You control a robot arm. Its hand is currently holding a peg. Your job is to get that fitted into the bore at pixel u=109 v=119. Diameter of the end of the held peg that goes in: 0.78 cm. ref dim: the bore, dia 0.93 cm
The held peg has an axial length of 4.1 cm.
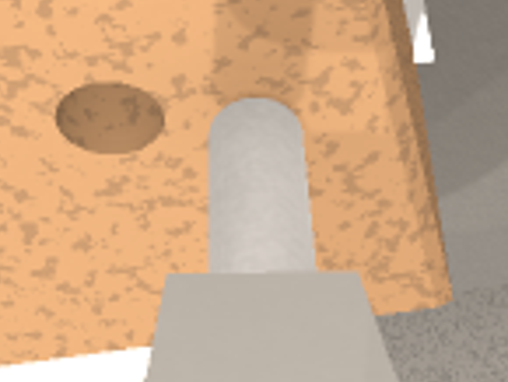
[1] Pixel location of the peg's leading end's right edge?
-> (294, 134)
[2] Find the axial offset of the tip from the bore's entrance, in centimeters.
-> 0.21 cm
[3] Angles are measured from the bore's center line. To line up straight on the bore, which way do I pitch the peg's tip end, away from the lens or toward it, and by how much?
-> Toward the lens, 15°
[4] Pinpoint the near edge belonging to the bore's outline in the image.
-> (108, 81)
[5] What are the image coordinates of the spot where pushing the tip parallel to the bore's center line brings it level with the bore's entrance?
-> (254, 113)
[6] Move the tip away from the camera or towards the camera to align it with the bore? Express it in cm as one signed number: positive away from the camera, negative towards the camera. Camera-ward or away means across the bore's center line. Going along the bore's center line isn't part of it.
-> 0.11
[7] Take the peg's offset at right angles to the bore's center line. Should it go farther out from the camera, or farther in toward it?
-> Farther out from the camera, 1.1 mm.
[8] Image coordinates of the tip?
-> (255, 133)
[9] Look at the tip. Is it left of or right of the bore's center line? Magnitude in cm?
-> Right, 1.23 cm
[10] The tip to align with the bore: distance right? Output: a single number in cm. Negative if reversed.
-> -1.23
